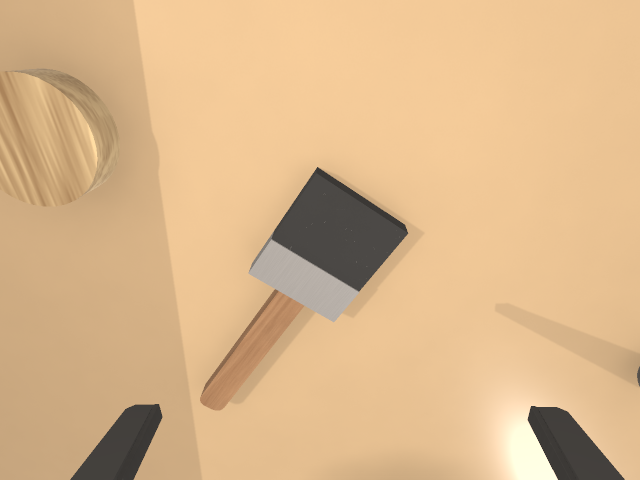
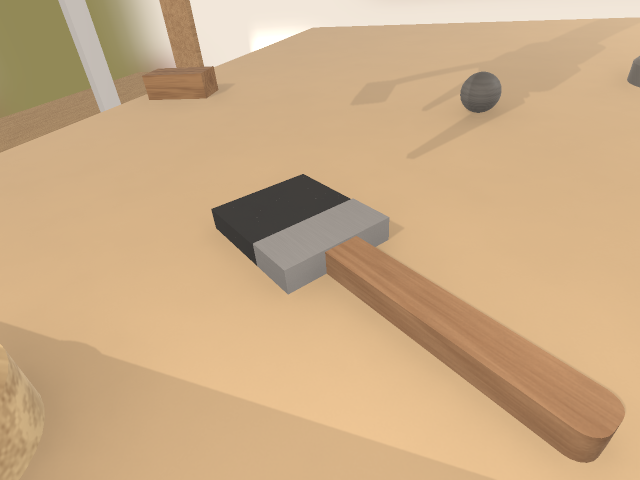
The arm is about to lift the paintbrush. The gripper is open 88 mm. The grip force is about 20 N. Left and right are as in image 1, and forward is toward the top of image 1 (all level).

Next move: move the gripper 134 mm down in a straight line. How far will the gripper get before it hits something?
All the way
